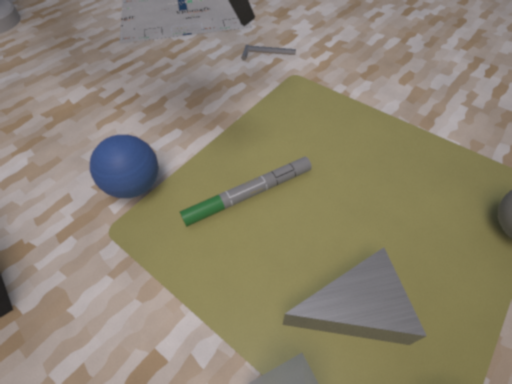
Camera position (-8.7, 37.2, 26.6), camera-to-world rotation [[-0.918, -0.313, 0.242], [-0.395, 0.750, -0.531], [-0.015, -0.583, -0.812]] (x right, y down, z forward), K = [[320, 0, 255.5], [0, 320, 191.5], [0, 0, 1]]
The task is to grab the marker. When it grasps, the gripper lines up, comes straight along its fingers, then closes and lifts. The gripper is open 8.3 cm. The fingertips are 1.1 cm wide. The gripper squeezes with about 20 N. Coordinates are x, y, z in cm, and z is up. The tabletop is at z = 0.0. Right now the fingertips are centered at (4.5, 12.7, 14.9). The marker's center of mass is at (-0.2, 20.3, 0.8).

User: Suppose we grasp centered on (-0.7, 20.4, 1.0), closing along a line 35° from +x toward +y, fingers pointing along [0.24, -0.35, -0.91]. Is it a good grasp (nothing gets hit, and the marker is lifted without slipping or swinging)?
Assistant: No.
